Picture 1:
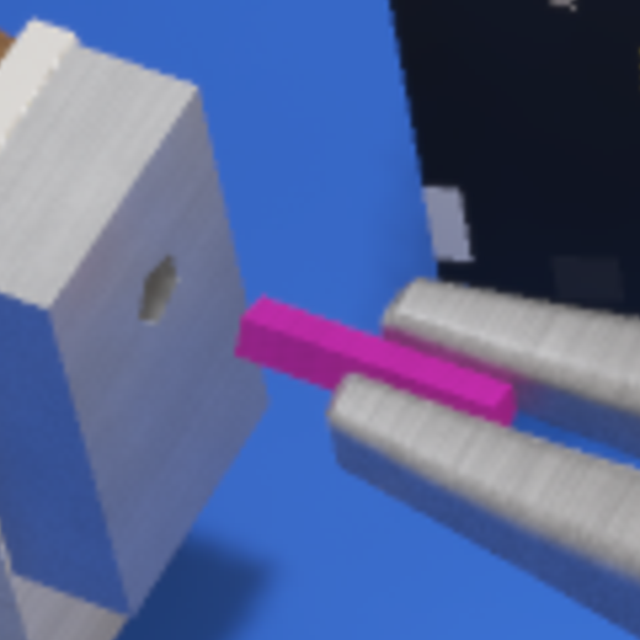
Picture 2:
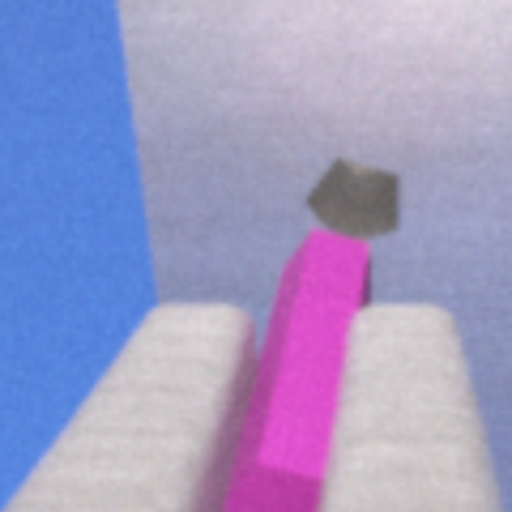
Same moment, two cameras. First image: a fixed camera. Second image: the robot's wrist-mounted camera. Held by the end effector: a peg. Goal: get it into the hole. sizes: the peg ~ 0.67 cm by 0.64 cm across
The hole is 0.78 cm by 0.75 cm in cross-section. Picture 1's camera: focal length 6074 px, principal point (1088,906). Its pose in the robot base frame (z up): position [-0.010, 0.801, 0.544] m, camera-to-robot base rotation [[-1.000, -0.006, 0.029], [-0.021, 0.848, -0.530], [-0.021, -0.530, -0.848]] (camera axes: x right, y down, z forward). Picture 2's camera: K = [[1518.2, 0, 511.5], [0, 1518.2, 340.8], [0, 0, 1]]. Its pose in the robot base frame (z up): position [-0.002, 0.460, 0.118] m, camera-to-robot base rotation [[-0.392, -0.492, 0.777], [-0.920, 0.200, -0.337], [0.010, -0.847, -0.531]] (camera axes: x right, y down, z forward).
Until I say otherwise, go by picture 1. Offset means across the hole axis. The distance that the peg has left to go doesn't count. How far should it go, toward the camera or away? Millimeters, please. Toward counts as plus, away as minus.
-0.7 mm
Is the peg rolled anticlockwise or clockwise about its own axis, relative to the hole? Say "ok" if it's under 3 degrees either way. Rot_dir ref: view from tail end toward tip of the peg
ok
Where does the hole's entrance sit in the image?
(158,290)
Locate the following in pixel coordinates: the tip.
(251,329)
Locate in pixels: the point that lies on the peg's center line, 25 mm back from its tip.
(474,409)
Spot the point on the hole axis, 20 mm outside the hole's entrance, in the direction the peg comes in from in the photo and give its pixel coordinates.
(334,353)
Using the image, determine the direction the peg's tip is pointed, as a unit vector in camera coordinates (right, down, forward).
[-0.91, -0.34, 0.23]
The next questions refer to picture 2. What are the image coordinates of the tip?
(331,268)
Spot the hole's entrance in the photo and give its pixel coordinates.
(356,202)
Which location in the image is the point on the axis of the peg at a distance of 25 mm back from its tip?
(288,478)
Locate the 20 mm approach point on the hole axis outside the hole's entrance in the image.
(330,336)
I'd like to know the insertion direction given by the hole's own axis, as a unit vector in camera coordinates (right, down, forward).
[0.00, -0.53, 0.85]
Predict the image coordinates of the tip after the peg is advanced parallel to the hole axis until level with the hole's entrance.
(345,199)
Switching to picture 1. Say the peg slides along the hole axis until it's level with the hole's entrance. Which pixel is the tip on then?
(153,294)
